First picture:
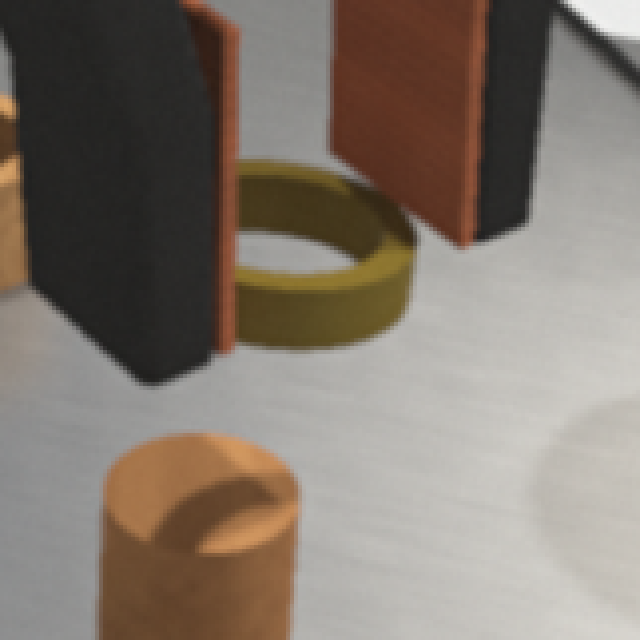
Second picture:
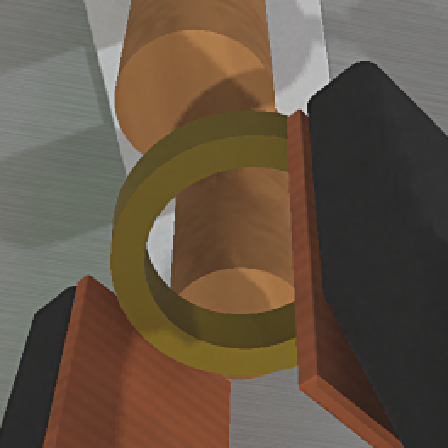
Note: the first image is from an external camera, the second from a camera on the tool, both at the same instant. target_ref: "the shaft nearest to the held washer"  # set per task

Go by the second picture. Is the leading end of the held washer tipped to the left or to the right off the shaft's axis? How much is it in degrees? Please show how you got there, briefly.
Leading end at (245, 230)
10 mm back along its center line: (252, 276)
If it were straight, that would be at (247, 284)
The difference has a component of 4.9 px to the right
At about 9.64 px/mm, that's 4.9 / 9.64 = 0.5 mm
Its tail end leans asin(0.5 / 10) = 3° that way, so its leading end points to the left
Answer: left, 3°

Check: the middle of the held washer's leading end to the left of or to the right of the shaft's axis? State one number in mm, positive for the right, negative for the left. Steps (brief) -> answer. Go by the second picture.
Leading end at (245, 230), shaft at (195, 103)
Gap along the axis ≈ 28.1 mm
Pushed straight on, it lands at (240, 113)
Its miss has a component of 45.4 px to the right
Scale that way ≈ 7.51 px/mm
Offset = 45.4 / 7.51 = 6.0 mm
Answer: 6.0

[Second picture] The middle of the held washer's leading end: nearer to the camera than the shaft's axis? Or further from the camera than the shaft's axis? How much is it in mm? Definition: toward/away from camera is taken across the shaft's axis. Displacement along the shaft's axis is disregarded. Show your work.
The second picture: leading end at (245, 230), shaft at (195, 103)
The first picture: leading end at (270, 282), shaft at (202, 491)
Let g be the gap along the axis, d the offset away from the second picture's camera, and s the offset to the right in the second picture
s ≈ 6.1 mm
In the second picture it looks 13.9 mm out along the axis: 0.46 g + 0.89 d - 0.04 s = 13.9
In the first picture it looks 21.6 mm out along the axis: 0.81 g - 0.58 d - 0.06 s = 21.6
Solving: g = 28.1 mm, d = 1.4 mm
Answer: further, 1.4 mm

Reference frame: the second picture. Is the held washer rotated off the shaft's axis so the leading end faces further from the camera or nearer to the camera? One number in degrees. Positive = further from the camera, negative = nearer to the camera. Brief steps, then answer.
Leading end at (245, 230)
10 mm back along its center line: (252, 276)
If it were straight, that would be at (247, 284)
The difference has a component of 7.2 px nearer to the camera
At about 7.76 px/mm, that's 7.2 / 7.76 = 0.9 mm
Its tail end leans asin(0.9 / 10) = 5° that way, so its leading end points further from the camera
Answer: 5
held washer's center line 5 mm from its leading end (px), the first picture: (276, 239)
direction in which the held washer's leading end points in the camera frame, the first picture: [-0.12, 0.95, 0.30]
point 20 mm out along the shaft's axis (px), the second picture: (192, 182)
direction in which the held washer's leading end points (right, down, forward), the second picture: [-0.08, -0.42, 0.90]
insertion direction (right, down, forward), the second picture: [-0.03, -0.51, 0.86]
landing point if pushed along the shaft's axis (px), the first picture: (256, 505)

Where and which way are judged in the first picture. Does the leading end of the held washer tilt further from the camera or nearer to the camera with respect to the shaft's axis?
nearer

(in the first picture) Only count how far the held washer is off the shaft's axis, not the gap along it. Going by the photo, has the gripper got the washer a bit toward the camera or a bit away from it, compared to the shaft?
A bit toward the camera, 1.9 mm.

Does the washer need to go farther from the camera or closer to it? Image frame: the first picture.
Farther from the camera, by 1.9 mm.
